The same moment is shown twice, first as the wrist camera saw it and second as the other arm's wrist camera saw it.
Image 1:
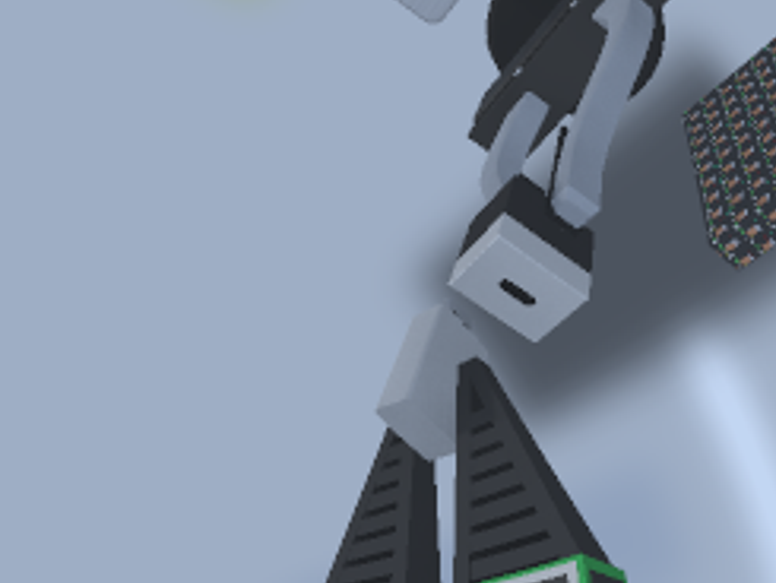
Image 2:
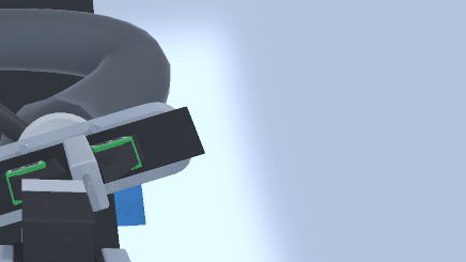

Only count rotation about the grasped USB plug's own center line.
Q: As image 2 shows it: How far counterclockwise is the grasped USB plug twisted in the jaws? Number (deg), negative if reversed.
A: 1
